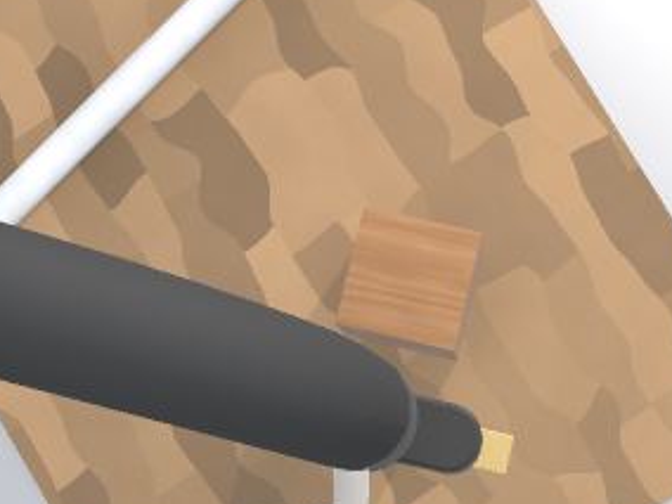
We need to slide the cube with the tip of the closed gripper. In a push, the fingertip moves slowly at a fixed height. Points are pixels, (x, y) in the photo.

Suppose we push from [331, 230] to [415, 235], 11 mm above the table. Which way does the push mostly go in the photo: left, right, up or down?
right

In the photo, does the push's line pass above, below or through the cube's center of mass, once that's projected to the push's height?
Above it

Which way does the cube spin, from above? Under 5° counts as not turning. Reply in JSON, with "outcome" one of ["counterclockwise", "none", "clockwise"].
{"outcome": "clockwise"}
